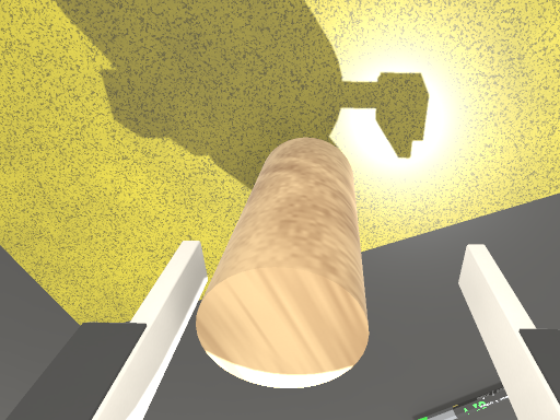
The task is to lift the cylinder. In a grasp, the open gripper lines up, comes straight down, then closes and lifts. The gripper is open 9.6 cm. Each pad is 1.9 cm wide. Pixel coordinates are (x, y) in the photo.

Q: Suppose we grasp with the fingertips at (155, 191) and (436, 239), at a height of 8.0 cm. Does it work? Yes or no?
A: No
